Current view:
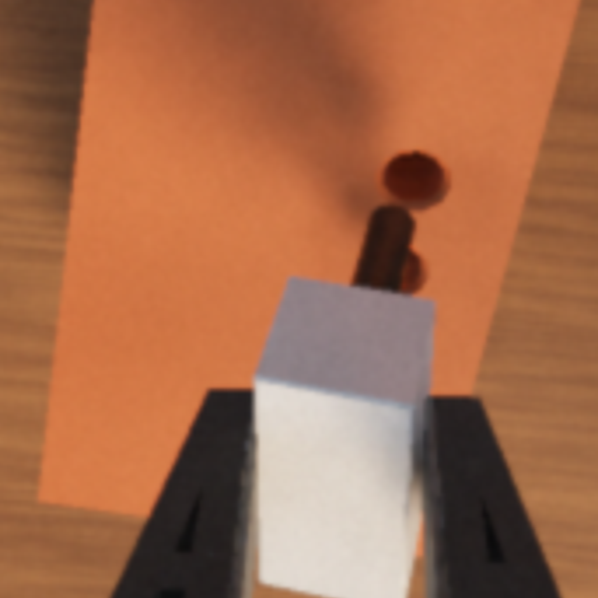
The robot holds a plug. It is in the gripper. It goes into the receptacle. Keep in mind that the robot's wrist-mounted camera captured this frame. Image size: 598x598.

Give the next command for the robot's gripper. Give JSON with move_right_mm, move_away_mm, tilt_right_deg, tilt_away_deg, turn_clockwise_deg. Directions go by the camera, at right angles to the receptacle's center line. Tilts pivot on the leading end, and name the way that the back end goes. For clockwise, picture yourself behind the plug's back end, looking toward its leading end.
{"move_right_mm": 1.3, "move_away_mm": 0.0, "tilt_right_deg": 11, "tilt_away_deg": -2, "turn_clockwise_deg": 9}
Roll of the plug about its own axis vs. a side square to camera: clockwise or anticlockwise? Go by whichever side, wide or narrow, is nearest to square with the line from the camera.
anticlockwise
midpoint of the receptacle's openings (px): (402, 226)
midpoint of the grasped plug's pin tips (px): (391, 268)
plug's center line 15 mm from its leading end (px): (361, 383)
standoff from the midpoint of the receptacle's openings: 6 mm
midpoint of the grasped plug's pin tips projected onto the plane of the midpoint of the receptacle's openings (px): (390, 227)
